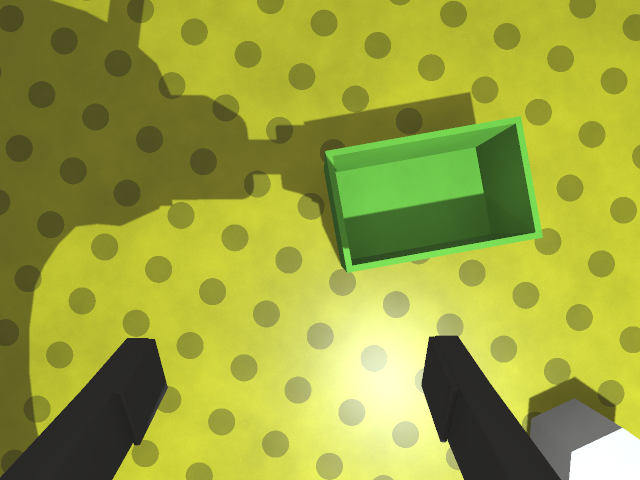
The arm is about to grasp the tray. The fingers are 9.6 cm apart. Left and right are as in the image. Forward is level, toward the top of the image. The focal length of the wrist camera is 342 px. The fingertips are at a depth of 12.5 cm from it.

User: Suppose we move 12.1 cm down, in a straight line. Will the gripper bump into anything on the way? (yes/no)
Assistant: no

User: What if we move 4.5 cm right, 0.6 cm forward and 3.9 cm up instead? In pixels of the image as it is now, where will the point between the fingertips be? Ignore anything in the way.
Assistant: [459, 391]

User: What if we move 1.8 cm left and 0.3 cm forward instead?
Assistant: [244, 355]

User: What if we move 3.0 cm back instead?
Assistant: [293, 443]

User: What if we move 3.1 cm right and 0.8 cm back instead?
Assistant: [379, 383]

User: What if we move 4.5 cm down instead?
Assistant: [300, 330]

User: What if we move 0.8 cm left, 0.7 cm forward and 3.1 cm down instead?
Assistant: [280, 323]

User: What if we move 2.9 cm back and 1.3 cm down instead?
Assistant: [295, 423]

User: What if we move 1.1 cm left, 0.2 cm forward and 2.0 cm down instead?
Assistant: [271, 341]
